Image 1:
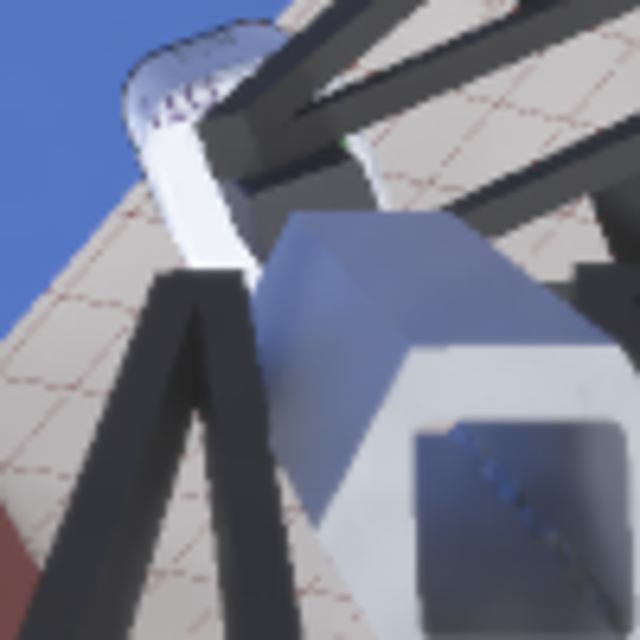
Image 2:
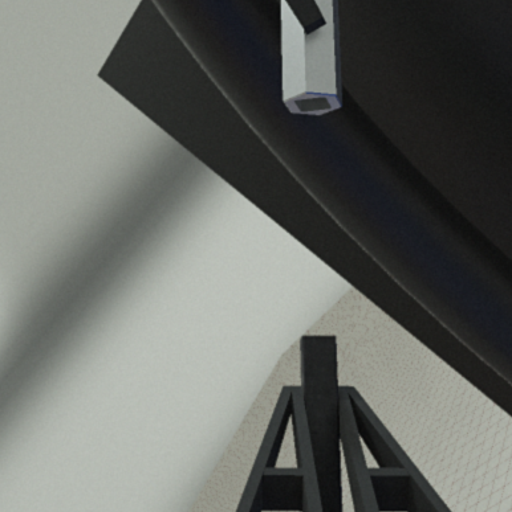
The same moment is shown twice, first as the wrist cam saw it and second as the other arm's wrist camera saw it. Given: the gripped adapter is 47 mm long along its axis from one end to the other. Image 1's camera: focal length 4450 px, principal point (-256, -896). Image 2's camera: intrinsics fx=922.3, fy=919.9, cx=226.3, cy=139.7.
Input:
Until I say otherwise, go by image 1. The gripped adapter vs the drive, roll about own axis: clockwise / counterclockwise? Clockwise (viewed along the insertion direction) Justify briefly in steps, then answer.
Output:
Across its leading end, its midline runs from (229, 350) to (521, 346)
Matched to the drive, that would run from (238, 397) to (511, 299)
So it's rolled about 18° clockwise
Answer: clockwise
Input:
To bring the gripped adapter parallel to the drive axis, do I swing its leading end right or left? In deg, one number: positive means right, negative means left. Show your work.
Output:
Leading end at (374, 348)
30 mm back along its center line: (458, 451)
If it were straight, that would be at (458, 451)
The difference has a component of 0.0 px left
At about 28.67 px/mm, that's 0.0 / 28.67 = 0.0 mm
Its rear end leans asin(0.0 / 30) = 0° that way
Answer: 0
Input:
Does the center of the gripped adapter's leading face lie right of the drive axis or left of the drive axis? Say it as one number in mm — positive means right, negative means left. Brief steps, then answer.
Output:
Leading end at (374, 348), drive at (325, 235)
Gap along the axis ≈ 48.6 mm
Pushed straight on, it lands at (284, 236)
Its miss has a component of 41.7 px left
Scale that way ≈ 19.13 px/mm
Offset = 41.7 / 19.13 = 2.2 mm
Answer: -2.2
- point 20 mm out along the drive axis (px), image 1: (362, 275)
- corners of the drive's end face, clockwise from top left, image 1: (247, 197), (361, 156), (404, 273), (290, 314)
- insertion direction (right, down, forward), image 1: [0.04, 0.15, 0.99]
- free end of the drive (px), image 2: (317, 337)
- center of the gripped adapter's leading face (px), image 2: (312, 104)
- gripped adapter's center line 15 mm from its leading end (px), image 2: (310, 40)
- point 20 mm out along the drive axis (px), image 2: (314, 234)
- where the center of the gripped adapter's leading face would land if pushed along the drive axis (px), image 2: (320, 339)
